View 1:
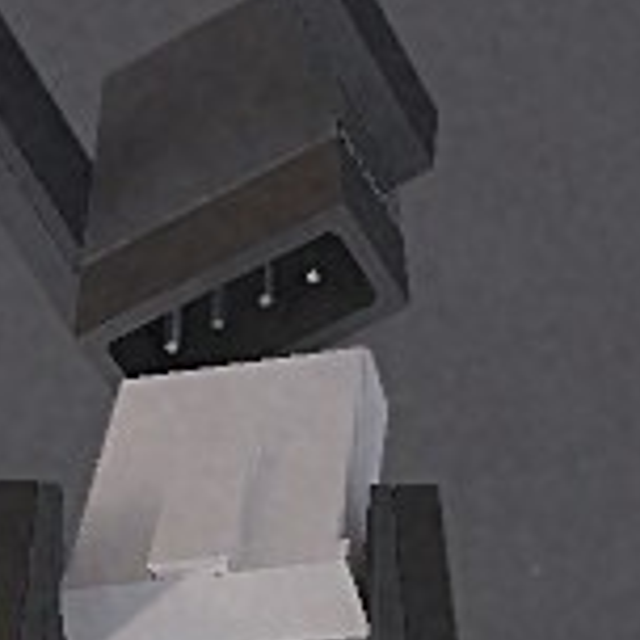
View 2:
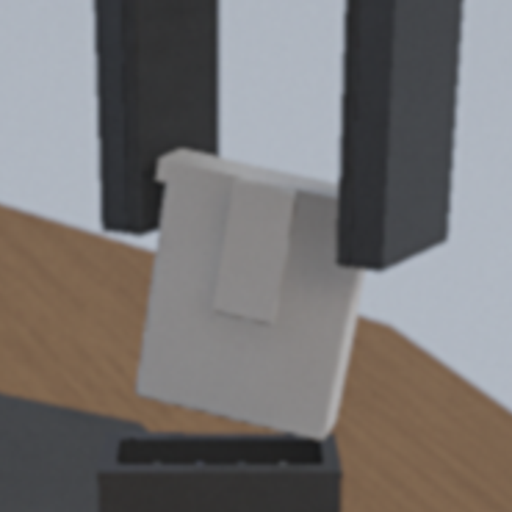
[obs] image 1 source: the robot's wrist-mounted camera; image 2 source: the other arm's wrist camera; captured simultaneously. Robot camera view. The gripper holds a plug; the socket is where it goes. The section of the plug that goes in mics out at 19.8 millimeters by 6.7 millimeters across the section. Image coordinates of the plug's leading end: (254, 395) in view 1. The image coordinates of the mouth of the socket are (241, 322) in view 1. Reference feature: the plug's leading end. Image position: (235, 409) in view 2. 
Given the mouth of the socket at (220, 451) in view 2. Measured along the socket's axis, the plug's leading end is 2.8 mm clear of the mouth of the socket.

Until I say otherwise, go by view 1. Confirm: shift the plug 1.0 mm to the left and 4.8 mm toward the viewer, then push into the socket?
No. Tilt the plug's back end 8° to the right and 5° toward the viewer, pivoting on its leading end. Twist it 15° anticlockwise, as seen from its back end. Then make that move, and guide it straight in.

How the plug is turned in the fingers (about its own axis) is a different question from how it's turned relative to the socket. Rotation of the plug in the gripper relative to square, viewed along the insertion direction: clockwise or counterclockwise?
Counterclockwise

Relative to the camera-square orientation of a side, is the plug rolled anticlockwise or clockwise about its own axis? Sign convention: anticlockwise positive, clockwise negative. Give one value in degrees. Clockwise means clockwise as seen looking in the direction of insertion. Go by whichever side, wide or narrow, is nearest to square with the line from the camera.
25
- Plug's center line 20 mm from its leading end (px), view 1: (216, 576)
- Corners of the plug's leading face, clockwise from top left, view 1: (119, 378), (369, 343), (390, 412), (145, 443)
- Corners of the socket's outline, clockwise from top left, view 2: (120, 437), (320, 438), (324, 465), (115, 464)
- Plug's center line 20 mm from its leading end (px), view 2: (269, 216)
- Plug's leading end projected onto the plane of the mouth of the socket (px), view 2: (235, 434)
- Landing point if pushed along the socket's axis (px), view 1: (254, 374)
